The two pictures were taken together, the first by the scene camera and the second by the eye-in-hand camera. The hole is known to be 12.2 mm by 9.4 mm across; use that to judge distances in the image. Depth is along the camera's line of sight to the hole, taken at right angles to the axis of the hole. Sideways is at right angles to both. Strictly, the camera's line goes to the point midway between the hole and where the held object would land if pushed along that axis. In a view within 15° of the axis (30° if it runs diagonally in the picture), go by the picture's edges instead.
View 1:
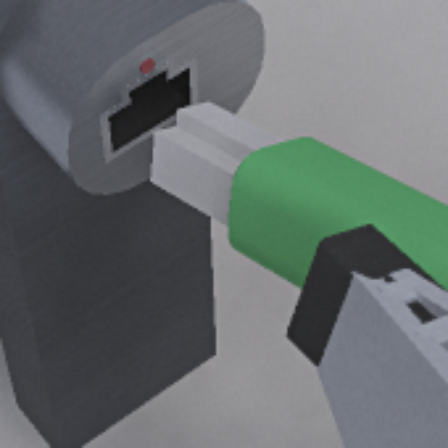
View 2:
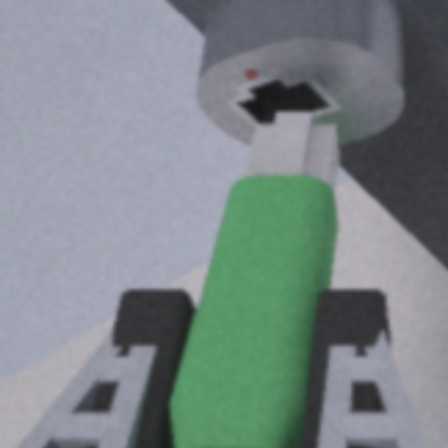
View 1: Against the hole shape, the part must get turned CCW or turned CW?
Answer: CCW

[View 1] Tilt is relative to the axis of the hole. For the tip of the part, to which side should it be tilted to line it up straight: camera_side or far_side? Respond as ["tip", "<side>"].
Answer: ["tip", "camera_side"]

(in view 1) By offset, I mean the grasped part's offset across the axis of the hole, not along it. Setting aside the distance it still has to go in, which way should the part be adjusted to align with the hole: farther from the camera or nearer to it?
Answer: Nearer

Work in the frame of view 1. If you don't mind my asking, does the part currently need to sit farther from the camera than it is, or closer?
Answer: closer

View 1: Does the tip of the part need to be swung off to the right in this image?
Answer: Yes.

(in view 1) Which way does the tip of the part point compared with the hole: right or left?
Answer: Left
